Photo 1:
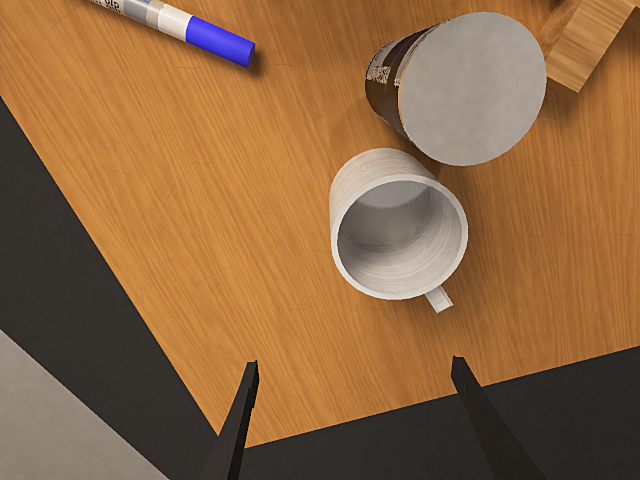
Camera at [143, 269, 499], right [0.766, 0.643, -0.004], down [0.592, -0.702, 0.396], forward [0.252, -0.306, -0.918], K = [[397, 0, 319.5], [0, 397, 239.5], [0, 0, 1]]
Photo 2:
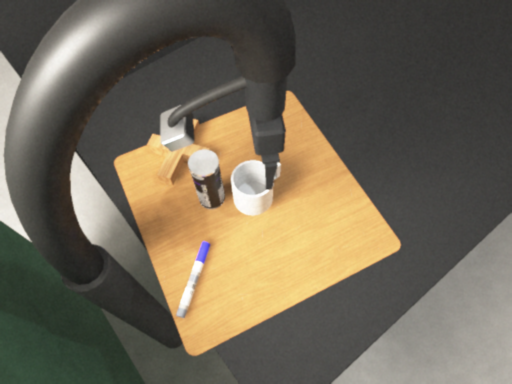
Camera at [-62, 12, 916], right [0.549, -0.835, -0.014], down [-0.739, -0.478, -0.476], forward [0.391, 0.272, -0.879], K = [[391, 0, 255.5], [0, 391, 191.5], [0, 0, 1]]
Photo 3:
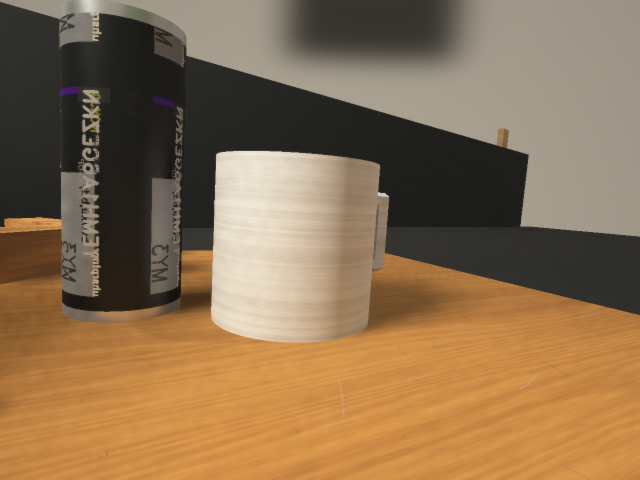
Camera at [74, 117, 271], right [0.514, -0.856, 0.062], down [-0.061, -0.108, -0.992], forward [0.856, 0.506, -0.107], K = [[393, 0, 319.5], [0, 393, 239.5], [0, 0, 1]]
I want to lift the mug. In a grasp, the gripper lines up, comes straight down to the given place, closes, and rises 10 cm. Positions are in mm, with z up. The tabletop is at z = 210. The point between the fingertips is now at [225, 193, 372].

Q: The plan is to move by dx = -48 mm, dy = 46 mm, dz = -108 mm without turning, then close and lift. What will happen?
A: The fingers miss it, and close on air.

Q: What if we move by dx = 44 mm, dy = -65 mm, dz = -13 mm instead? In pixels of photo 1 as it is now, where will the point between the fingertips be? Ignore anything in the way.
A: [331, 470]

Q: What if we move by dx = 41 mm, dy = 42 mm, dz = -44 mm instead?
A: [465, 298]
